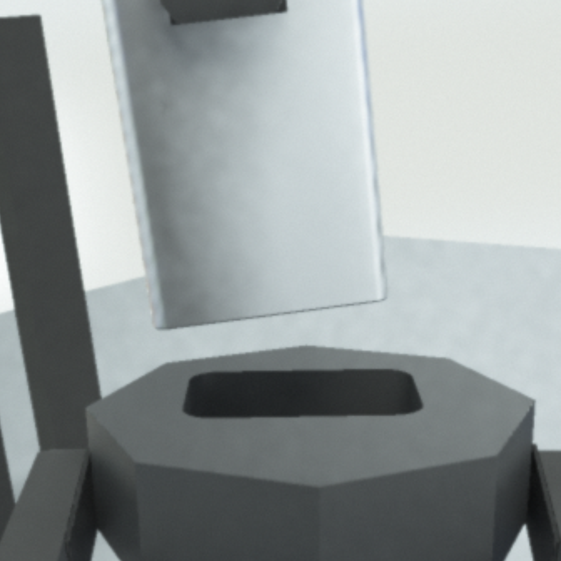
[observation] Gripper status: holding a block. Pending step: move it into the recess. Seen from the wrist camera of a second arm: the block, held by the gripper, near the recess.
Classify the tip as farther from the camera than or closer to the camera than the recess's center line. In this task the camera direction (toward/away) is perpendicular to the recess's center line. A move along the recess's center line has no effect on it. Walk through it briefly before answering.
Tip at [266, 300], recess at [302, 392]
Gap along the axis ≈ 15.6 mm
Pushed straight in, it lands at [270, 435]
Its miss has a component of 42.7 px closer to the camera
Scale that way ≈ 2.59 px/mm
Offset = 42.7 / 2.59 = 16.5 mm
Answer: closer

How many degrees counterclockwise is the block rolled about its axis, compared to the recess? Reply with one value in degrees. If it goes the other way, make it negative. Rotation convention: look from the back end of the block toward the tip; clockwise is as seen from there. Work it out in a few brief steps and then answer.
Across its tip, its midline runs from [153, 315] to [378, 285]
Matched to the recess, that would run from [153, 312] to [380, 287]
So it's rolled about 5° counterclockwise
Answer: 5

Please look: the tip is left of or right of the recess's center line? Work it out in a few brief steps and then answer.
Tip at [266, 300], recess at [302, 392]
Gap along the axis ≈ 15.6 mm
Pushed straight in, it lands at [270, 435]
Its miss has a component of 32.7 px left
Scale that way ≈ 8.31 px/mm
Offset = 32.7 / 8.31 = 3.9 mm
Answer: left

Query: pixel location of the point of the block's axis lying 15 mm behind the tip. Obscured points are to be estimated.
[249, 158]

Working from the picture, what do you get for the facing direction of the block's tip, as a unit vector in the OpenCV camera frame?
[0.10, 0.92, 0.38]

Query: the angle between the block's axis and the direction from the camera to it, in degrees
77

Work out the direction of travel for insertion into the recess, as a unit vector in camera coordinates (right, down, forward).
[0.01, 0.92, 0.38]

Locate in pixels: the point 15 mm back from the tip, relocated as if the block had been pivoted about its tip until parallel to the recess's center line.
[263, 157]

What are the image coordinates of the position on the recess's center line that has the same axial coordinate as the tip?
[300, 269]
